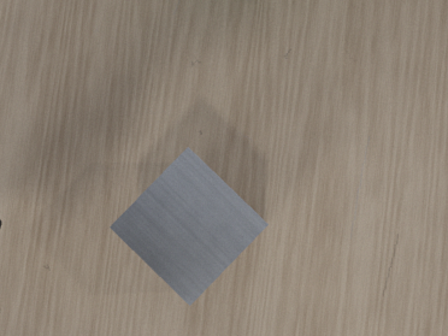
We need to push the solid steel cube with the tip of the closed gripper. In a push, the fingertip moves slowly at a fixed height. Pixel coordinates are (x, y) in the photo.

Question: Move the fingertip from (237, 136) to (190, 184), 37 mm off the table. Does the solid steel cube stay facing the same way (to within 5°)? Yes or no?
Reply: No
